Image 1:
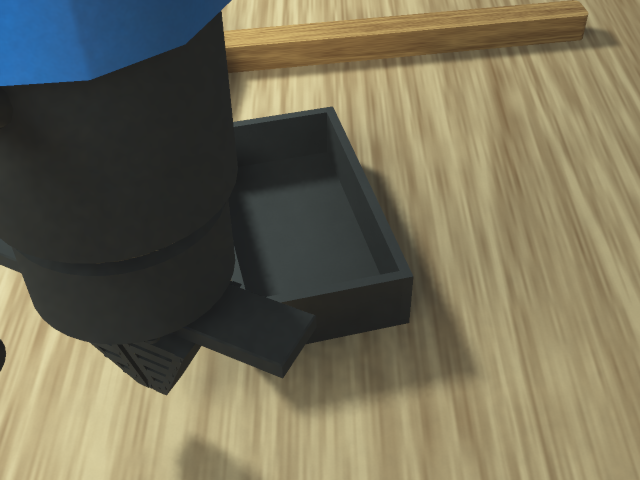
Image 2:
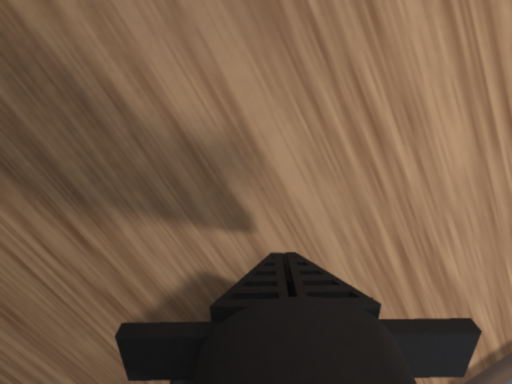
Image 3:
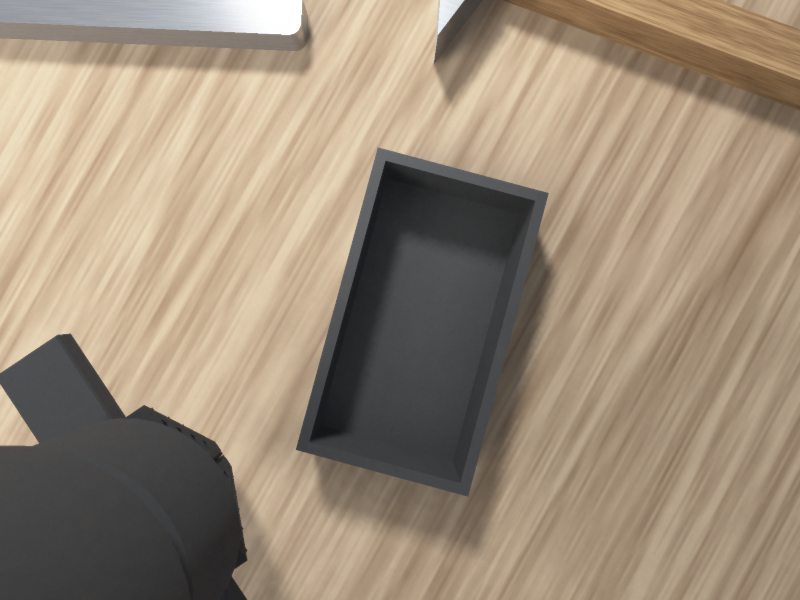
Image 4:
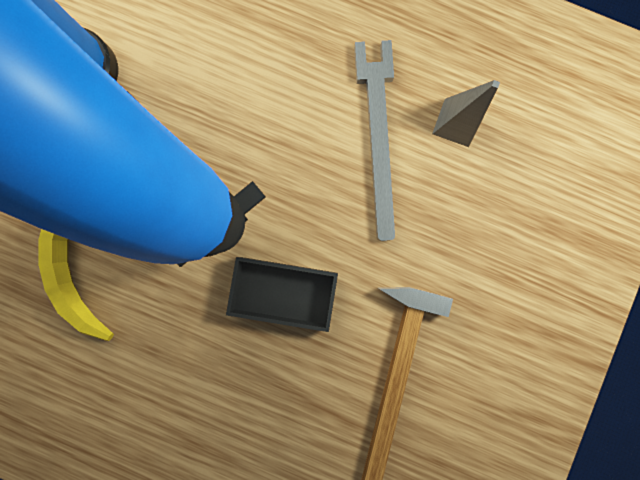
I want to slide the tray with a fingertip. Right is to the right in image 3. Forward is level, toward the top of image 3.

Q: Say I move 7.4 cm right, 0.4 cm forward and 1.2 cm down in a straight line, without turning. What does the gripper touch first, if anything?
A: The tray
